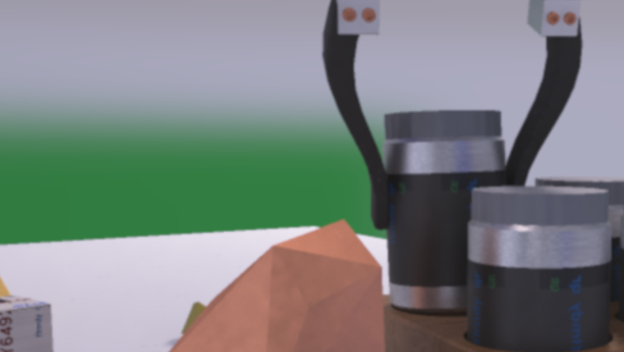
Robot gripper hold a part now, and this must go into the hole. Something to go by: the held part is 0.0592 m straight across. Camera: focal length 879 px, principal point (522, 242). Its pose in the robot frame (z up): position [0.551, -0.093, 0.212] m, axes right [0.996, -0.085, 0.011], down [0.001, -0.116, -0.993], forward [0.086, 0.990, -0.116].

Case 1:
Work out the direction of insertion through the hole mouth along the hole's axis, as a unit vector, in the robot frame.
[0.00, 0.00, -1.00]

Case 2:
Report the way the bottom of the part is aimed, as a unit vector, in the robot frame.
[0.04, -0.02, -1.00]

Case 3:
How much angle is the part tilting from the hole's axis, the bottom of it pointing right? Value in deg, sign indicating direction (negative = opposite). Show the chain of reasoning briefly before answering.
Bottom at (450, 302)
50 mm back along its center line: (446, 200)
If it were straight, that would be at (450, 200)
The difference has a component of 4.2 px left
At about 2.06 px/mm, that's 4.2 / 2.06 = 2.0 mm
Its upper end leans asin(2.0 / 50) = 2° that way, so its bottom points right
=> +2

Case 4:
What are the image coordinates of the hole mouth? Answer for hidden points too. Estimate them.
(454, 304)

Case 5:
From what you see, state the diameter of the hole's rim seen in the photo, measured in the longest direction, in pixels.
126

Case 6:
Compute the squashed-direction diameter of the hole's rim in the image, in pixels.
24

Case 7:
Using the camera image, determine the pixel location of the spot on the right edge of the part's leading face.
(506, 299)

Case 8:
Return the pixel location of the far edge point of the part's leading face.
(450, 293)

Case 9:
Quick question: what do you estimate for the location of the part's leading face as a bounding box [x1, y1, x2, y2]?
[394, 293, 505, 312]

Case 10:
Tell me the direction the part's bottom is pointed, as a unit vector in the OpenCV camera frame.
[0.03, 0.99, 0.10]

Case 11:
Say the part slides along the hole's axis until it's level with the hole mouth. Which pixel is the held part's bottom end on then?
(450, 304)
